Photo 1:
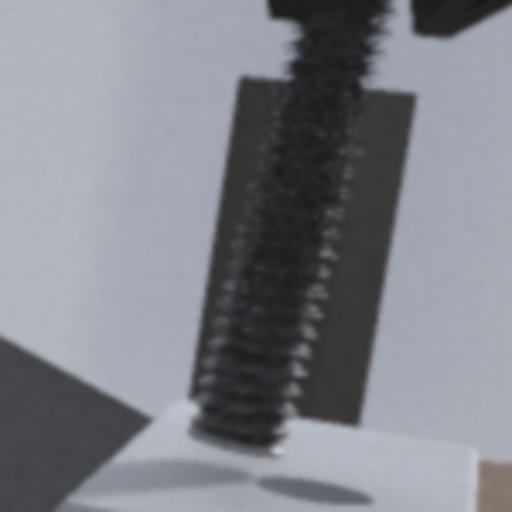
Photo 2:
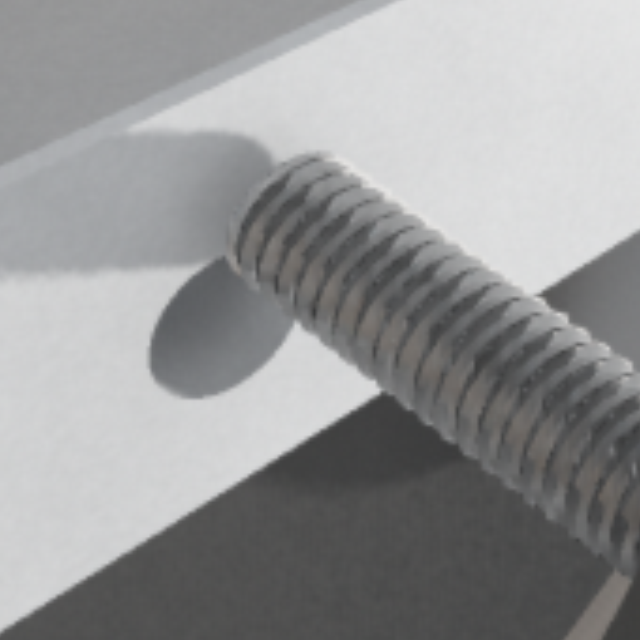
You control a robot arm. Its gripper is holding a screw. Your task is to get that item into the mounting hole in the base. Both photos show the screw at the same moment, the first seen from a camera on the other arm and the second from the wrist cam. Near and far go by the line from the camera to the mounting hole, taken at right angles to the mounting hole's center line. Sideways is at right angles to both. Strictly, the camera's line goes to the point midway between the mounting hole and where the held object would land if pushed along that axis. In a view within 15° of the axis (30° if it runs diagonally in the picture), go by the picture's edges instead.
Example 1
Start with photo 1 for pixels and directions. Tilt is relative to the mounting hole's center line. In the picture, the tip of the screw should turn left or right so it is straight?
right
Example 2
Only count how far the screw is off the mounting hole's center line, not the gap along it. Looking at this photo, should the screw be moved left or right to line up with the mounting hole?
It should be moved right.
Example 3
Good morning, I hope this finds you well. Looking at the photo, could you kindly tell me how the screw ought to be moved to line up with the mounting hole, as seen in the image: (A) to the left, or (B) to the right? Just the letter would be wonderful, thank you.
B
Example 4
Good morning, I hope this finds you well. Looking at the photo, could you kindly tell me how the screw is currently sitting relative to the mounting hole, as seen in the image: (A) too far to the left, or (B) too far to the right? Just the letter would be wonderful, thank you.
A
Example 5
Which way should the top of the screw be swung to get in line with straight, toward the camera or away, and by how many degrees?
Toward the camera, 2°
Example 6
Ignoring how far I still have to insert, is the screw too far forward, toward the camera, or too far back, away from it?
It's too far back.
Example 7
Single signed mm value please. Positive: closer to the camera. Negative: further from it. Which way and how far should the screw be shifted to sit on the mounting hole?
4.6
